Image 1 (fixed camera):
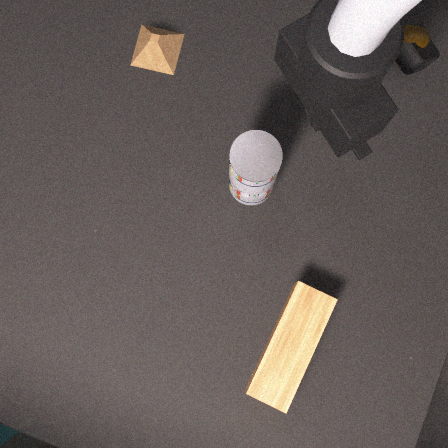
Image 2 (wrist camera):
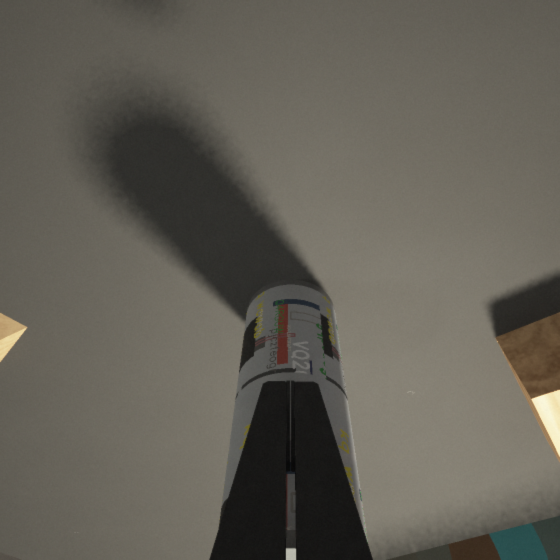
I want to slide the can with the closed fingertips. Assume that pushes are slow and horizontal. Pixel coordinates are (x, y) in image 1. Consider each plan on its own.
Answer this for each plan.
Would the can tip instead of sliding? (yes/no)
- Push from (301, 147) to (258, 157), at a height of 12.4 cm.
yes
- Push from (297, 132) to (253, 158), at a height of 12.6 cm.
yes
